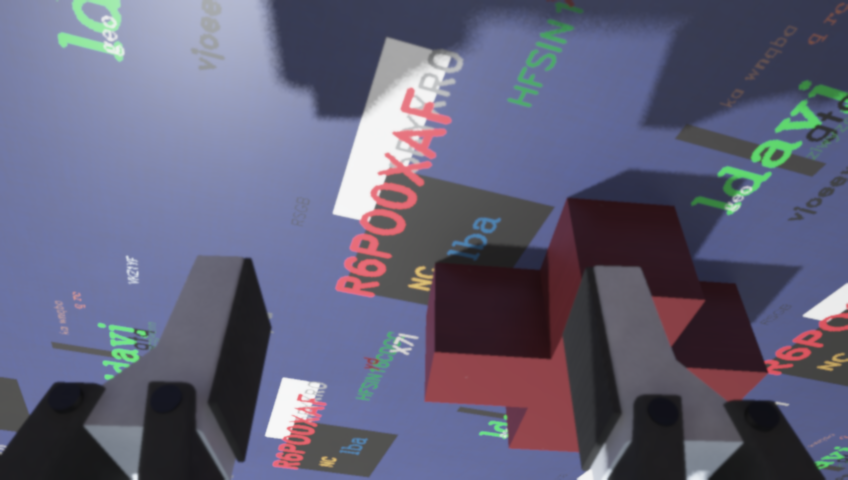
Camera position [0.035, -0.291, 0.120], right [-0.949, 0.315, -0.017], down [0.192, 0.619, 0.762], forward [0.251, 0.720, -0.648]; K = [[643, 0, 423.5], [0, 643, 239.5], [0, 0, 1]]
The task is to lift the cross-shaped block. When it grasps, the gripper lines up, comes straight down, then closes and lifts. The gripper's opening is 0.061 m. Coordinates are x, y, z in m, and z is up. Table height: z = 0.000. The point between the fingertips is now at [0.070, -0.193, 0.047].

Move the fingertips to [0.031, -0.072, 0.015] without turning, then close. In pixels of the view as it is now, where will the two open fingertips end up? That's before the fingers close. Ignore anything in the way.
[551, 394] and [726, 399]

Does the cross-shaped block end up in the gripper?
No.

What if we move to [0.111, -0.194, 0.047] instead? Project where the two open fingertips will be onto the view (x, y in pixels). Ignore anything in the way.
[90, 325] and [378, 333]
